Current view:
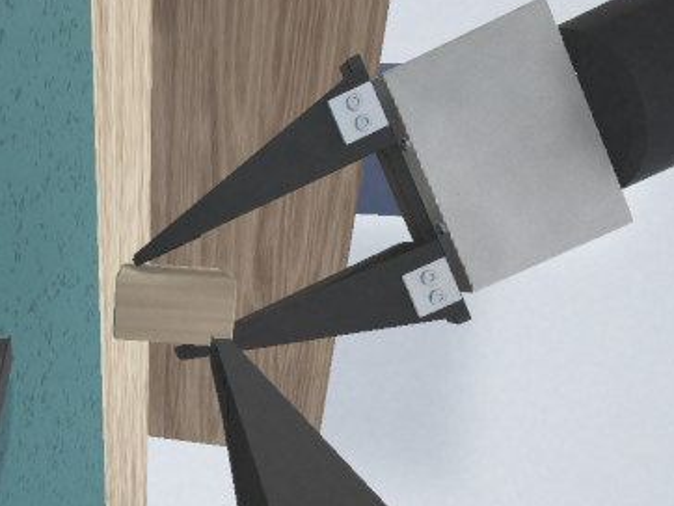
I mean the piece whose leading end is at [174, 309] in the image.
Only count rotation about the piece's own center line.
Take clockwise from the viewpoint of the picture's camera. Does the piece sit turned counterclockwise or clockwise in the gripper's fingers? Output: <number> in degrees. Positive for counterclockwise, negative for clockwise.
-29
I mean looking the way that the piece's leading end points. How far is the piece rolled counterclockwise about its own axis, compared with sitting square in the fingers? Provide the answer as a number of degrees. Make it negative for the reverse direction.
+29
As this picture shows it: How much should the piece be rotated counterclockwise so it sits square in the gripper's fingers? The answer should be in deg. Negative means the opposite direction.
+29
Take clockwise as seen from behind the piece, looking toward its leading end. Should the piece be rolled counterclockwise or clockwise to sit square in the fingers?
clockwise
